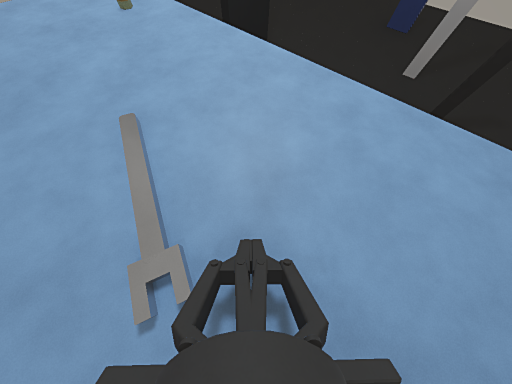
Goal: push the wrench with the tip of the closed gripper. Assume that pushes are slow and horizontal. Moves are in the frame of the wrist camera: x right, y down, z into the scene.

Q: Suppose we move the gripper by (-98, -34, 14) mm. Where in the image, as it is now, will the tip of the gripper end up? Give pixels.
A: (131, 198)

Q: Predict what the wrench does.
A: It slides, and turns clockwise by about 20° (seen from above).
